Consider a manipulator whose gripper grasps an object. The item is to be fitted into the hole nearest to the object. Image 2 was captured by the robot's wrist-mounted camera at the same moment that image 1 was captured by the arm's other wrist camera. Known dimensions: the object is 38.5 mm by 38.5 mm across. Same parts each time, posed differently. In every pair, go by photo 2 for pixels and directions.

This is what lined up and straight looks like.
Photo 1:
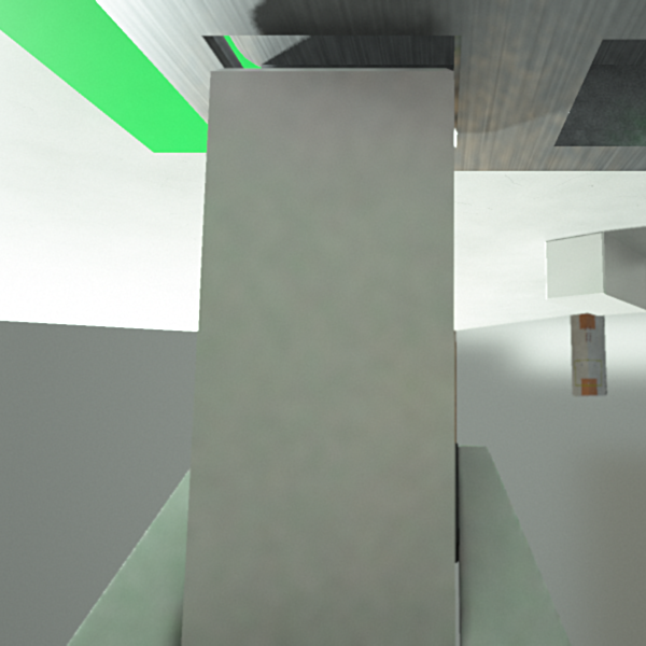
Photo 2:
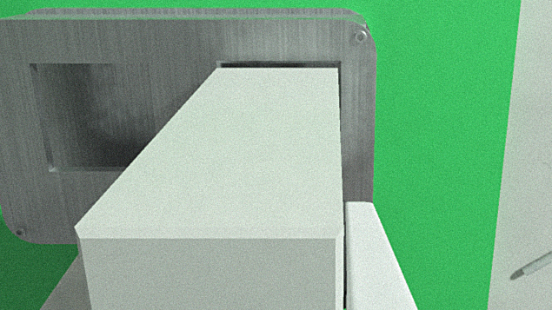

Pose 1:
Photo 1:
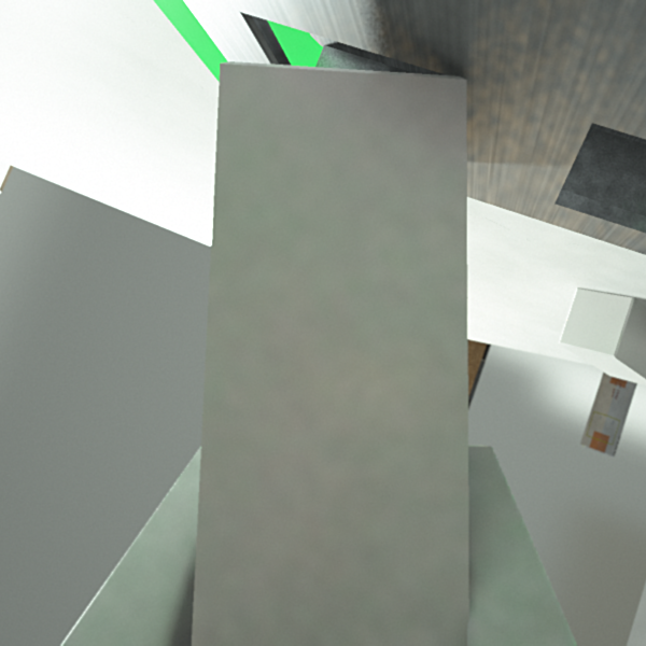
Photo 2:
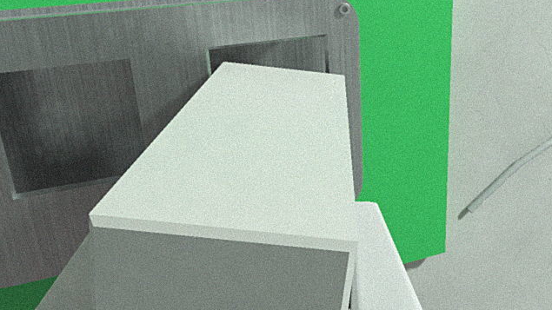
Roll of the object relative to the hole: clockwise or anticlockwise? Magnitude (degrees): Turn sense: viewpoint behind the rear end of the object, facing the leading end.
9° clockwise
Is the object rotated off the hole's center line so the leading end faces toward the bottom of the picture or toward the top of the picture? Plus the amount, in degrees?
0°
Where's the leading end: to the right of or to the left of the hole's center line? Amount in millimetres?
0.2 mm right
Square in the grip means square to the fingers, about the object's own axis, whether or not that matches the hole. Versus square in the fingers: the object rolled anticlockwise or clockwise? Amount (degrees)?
7° clockwise
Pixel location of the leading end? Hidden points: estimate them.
(279,123)
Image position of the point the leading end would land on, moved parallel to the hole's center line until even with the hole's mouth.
(274,117)
